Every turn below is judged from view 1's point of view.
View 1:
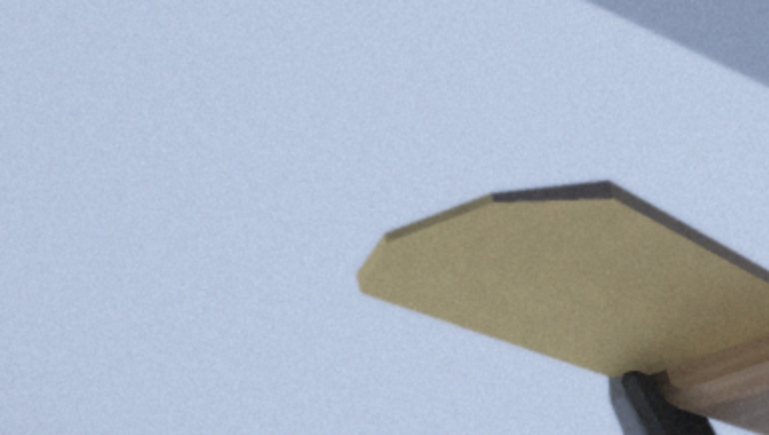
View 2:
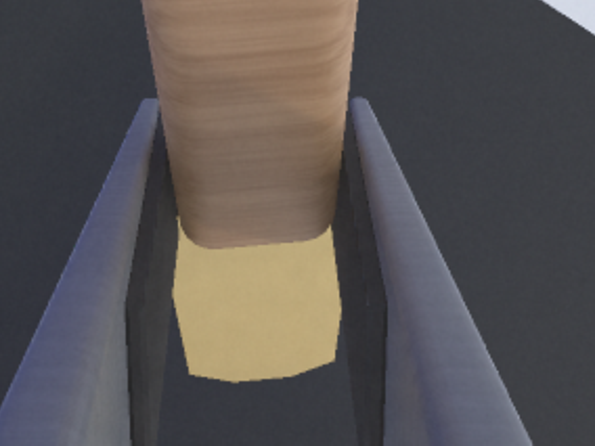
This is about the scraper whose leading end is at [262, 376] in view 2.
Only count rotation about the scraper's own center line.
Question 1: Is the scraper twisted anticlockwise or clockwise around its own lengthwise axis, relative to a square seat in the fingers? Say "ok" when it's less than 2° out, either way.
clockwise

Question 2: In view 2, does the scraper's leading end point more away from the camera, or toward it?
away

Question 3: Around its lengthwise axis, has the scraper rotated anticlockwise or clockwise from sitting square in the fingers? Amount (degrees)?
5° clockwise
